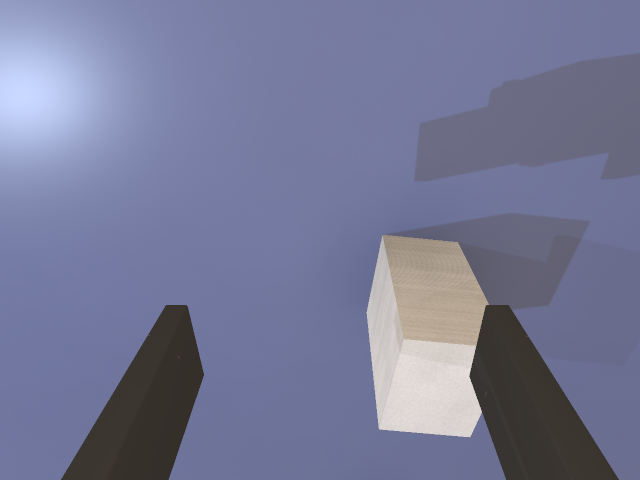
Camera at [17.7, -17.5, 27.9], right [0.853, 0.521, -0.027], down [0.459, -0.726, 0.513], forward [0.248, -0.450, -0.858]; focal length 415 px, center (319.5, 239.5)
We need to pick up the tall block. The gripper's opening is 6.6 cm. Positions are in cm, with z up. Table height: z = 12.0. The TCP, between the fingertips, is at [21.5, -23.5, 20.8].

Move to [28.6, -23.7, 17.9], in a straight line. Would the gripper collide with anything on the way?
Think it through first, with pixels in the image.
Path of the gripper's tip: [335, 342] to [506, 368]
Height above the table: 8.8 cm to 5.9 cm
After 6.8 cm, a finger hits the tall block at [389, 393].
Answer: Yes

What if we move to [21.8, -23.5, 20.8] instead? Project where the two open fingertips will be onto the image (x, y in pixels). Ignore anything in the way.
[207, 347] and [485, 347]

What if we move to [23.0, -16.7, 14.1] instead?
[383, 73] and [599, 68]

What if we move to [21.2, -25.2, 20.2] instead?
[167, 359] and [416, 360]

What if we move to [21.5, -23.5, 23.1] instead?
[162, 429] and [513, 433]
